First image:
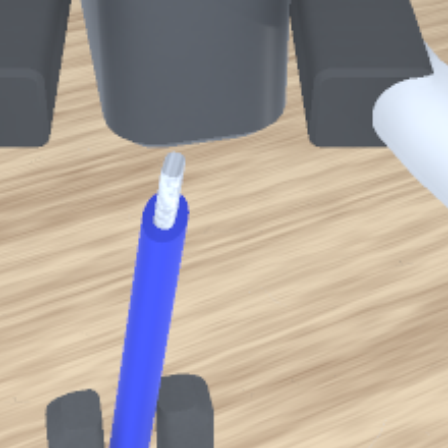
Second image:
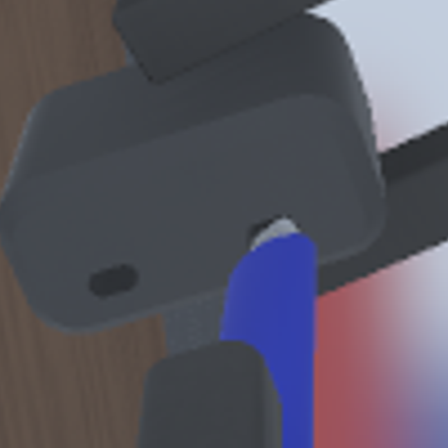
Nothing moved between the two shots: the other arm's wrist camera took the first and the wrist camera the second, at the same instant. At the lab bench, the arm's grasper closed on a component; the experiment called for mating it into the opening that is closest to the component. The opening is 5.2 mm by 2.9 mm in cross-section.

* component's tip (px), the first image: (173, 164)
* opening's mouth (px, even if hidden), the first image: (210, 85)
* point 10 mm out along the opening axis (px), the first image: (210, 159)
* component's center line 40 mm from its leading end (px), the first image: (134, 416)
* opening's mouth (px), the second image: (271, 233)
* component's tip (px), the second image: (274, 237)
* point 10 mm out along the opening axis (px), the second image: (272, 294)
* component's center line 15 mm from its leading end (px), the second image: (267, 316)
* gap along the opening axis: 8.4 mm
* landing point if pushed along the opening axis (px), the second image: (273, 188)
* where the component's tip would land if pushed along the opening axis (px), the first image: (172, 100)
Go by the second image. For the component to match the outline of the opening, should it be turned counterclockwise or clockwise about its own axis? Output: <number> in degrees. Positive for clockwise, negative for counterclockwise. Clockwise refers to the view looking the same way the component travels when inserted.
21.3
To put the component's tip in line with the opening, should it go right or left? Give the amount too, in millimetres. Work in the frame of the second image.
left, 0.3 mm
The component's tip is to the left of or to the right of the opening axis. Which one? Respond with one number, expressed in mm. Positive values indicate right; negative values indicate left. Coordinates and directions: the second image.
0.3
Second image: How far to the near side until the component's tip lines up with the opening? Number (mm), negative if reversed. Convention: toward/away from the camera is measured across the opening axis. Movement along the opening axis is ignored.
-4.8
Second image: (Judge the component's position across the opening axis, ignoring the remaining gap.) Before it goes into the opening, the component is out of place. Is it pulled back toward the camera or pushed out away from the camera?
Pulled back
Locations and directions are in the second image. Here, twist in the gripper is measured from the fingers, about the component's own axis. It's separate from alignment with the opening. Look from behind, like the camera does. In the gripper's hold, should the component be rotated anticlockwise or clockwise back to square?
It should be rotated clockwise by 21.3 degrees.
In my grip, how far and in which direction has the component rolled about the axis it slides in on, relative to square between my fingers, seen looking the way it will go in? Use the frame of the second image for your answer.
21.3° counterclockwise
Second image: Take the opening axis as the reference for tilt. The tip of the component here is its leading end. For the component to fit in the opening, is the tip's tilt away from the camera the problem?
Yes
